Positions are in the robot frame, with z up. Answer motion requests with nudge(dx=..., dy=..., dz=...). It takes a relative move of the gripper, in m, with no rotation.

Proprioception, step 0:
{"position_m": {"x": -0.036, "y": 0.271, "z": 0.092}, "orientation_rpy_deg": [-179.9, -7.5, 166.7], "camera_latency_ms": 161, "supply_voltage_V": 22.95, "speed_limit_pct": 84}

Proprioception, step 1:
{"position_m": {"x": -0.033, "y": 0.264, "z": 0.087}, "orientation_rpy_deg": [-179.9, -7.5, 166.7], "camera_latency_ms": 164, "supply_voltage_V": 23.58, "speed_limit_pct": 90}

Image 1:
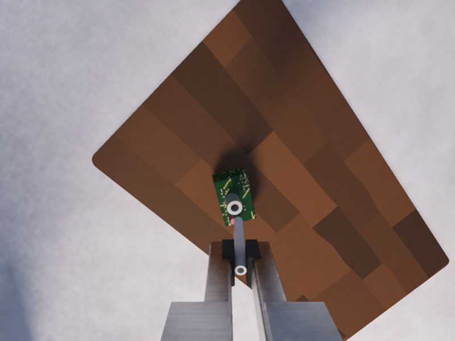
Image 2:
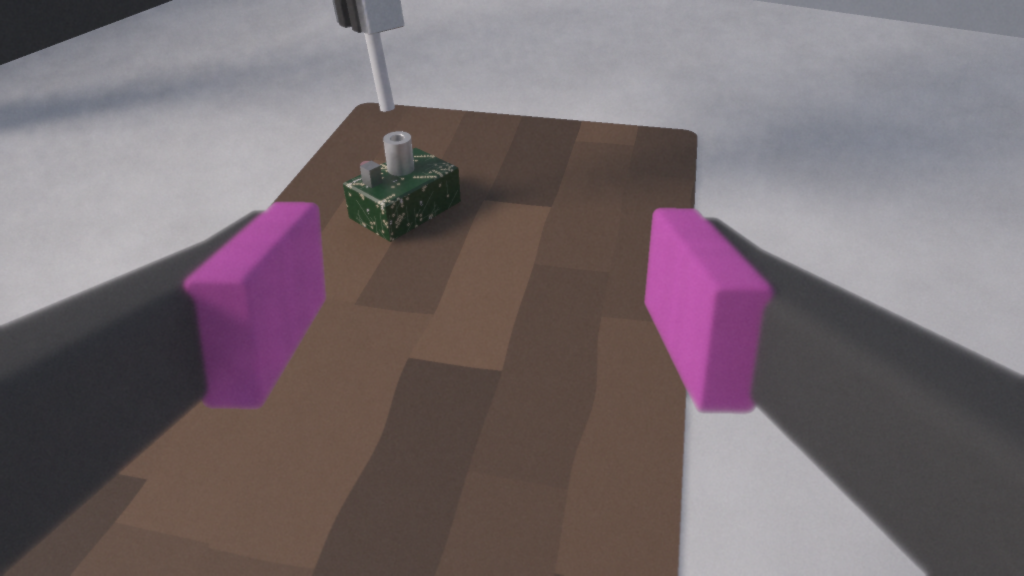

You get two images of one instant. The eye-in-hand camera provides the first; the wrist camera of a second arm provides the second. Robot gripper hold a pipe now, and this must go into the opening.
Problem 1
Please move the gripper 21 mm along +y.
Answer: nudge(dx=0.000, dy=0.021, dz=0.000)
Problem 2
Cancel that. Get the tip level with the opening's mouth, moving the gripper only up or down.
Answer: nudge(dx=0.000, dy=0.000, dz=-0.015)
